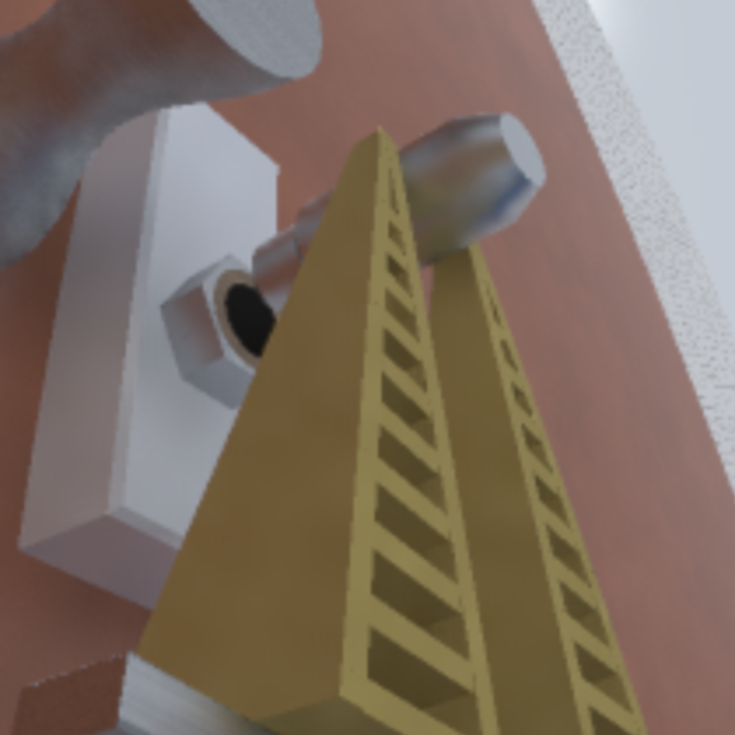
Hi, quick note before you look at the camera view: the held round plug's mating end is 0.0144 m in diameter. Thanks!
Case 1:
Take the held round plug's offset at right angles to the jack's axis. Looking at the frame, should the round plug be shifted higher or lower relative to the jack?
Lower
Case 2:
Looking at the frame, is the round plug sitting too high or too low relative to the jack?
Too high
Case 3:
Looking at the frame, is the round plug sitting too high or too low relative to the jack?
Too high
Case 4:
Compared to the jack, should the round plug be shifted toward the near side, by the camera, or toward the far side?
Toward the far side, 2.5 mm.
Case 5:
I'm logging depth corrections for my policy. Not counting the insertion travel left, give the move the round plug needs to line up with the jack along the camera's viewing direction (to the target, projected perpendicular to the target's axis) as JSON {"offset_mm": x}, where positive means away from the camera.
{"offset_mm": 2.5}
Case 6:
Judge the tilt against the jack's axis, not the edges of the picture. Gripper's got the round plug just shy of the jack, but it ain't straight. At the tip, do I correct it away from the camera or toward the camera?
Toward
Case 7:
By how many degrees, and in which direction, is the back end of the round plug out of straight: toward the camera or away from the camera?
3°, toward the camera
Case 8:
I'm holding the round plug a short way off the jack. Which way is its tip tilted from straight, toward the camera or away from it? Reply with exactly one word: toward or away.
away
